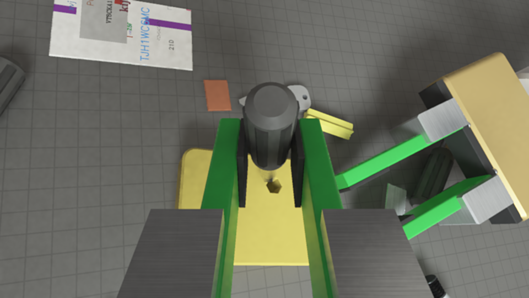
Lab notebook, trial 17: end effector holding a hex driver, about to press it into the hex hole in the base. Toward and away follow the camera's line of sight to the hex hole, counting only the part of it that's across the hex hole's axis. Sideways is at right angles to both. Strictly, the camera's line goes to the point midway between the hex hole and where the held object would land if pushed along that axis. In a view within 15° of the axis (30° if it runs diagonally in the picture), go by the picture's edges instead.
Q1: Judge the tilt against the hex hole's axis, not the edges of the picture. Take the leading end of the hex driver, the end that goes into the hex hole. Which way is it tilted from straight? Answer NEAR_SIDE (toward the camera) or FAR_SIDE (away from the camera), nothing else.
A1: FAR_SIDE

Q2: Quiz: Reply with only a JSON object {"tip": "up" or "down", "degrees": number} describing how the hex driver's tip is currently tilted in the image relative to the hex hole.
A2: {"tip": "down", "degrees": 11}

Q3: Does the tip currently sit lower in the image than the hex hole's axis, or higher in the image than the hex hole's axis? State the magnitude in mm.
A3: 6.6 mm higher

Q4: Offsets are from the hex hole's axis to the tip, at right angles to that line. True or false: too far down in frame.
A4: False

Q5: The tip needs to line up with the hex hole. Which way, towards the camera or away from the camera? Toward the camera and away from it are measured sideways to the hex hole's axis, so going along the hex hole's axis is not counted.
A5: away

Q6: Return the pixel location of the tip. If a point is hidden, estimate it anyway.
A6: x=268, y=175

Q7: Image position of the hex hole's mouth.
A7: x=274, y=185

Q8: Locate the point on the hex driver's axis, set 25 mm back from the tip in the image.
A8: x=268, y=162

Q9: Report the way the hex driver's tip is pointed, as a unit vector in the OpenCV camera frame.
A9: [0.00, 0.32, 0.95]

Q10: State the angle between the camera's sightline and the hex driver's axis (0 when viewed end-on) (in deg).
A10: 15

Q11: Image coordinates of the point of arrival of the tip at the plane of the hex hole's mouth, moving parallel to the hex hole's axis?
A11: x=266, y=176

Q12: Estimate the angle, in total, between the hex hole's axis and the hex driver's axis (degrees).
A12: 21
